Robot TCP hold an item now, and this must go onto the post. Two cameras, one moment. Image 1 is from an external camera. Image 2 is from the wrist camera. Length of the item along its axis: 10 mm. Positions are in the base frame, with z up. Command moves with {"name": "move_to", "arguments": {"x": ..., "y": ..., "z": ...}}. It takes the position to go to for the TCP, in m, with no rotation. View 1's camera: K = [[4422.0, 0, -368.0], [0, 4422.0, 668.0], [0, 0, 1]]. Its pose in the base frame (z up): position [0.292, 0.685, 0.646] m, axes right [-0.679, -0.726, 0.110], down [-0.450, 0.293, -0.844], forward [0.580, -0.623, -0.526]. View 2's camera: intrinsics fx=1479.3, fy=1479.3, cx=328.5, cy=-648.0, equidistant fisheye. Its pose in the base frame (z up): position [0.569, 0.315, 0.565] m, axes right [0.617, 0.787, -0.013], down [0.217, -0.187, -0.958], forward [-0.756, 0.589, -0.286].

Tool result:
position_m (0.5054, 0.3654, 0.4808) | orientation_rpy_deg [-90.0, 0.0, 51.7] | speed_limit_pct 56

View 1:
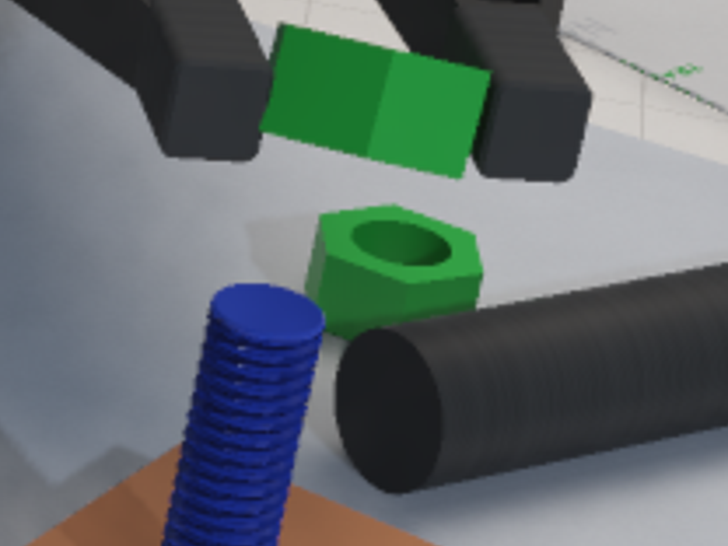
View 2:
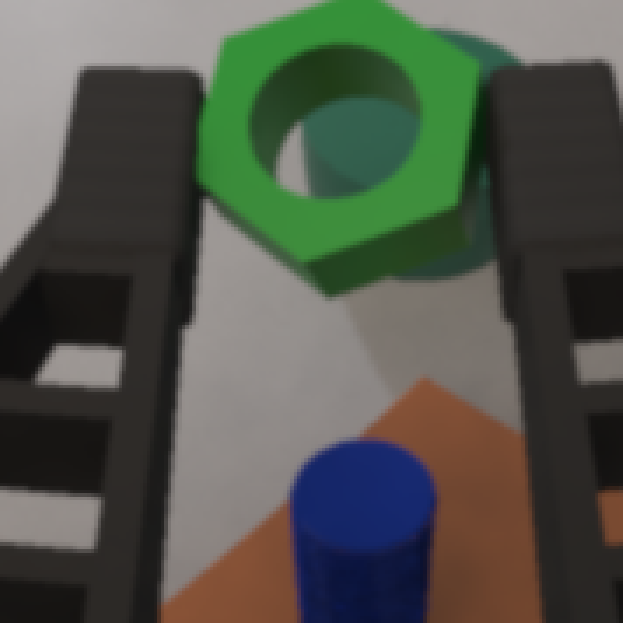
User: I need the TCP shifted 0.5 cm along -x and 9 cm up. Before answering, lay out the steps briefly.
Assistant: Now at (0.5054, 0.3654, 0.4808)
Move by (-0.0050, 0.0000, 0.0900)
x: 0.5054 - 0.0050 = 0.5004
y: 0.3654 + 0.0000 = 0.3654
z: 0.4808 + 0.0900 = 0.5708
Answer: {"name": "move_to", "arguments": {"x": 0.5004, "y": 0.3654, "z": 0.5708}}
